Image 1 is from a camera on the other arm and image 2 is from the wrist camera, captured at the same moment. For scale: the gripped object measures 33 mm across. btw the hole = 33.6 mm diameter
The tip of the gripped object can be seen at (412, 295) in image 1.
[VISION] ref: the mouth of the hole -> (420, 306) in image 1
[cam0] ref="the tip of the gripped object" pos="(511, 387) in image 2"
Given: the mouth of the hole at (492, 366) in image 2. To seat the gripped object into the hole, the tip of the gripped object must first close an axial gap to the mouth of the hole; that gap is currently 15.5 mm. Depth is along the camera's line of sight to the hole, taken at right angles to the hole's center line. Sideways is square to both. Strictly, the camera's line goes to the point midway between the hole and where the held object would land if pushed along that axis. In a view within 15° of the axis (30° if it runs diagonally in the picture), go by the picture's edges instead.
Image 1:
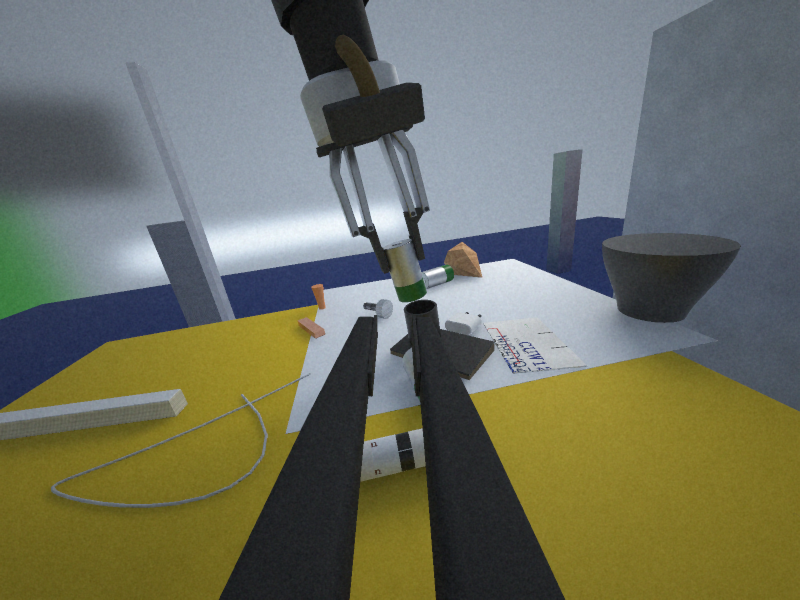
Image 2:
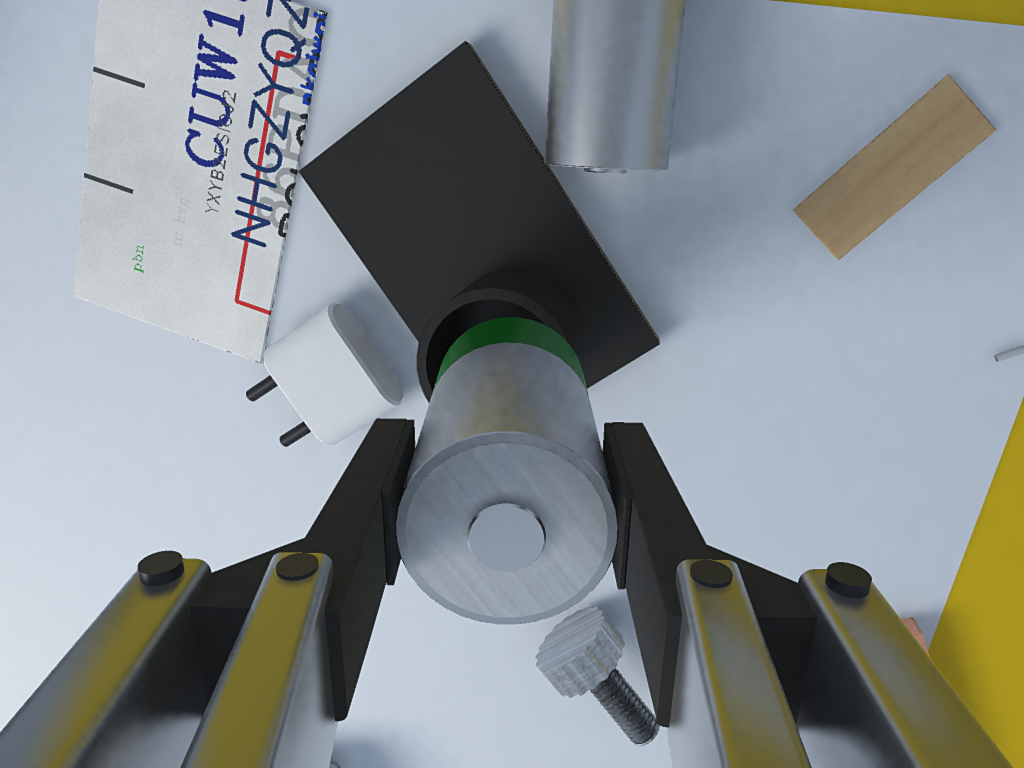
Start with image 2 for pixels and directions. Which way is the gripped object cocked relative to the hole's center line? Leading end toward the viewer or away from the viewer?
toward
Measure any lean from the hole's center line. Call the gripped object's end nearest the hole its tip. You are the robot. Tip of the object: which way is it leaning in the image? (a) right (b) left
b
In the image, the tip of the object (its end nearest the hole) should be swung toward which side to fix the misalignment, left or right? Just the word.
right
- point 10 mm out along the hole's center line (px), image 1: (418, 299)
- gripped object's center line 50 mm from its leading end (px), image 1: (399, 253)
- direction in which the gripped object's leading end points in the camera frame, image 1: [0.29, 0.89, 0.35]
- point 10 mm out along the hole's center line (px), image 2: (486, 377)
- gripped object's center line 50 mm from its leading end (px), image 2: (507, 497)
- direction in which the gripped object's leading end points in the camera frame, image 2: [0.01, -0.35, 0.94]
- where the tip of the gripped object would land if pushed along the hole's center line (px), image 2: (518, 370)
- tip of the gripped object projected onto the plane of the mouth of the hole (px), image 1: (414, 308)
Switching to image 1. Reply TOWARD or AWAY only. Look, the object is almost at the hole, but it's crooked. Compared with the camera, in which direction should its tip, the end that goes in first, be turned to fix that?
AWAY
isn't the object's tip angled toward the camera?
yes
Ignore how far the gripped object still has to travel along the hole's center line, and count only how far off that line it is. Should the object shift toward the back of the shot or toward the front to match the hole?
Toward the back
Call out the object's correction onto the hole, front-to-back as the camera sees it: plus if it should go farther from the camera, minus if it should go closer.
+1.1 mm
